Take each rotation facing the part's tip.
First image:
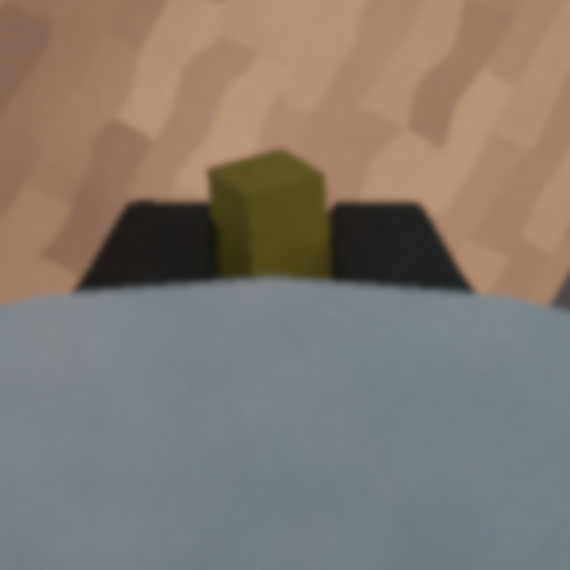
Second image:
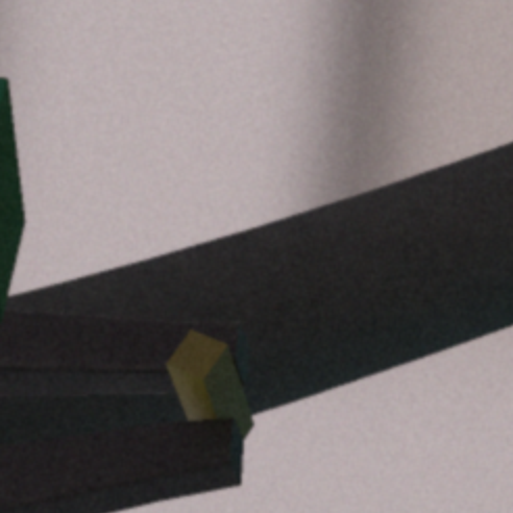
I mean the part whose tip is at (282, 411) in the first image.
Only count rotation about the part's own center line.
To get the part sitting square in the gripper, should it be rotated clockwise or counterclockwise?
Counterclockwise
